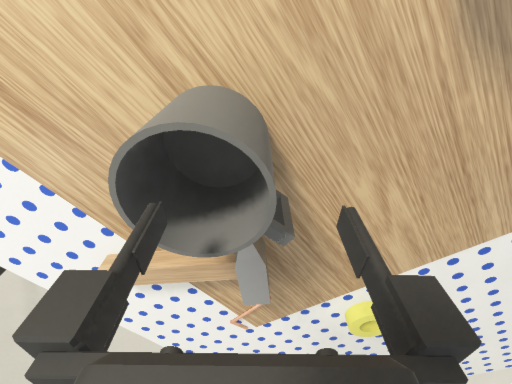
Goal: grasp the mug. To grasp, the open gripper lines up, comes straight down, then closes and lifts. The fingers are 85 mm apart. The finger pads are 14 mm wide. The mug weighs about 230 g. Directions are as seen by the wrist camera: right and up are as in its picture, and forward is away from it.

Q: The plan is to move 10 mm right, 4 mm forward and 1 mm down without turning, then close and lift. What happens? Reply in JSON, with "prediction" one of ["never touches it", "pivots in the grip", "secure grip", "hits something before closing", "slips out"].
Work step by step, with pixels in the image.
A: Open fingertips: (187, 213) and (355, 217)
Their height above the table: 90 mm
Way in: clear.
Between the pads: nothing. They close 9 mm short of it.
Answer: {"prediction": "never touches it"}

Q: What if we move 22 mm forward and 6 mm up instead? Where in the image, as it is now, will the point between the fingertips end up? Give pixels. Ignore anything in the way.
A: (253, 200)

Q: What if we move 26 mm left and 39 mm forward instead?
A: (213, 208)

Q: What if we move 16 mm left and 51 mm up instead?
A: (219, 109)

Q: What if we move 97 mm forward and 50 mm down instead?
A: (254, 259)
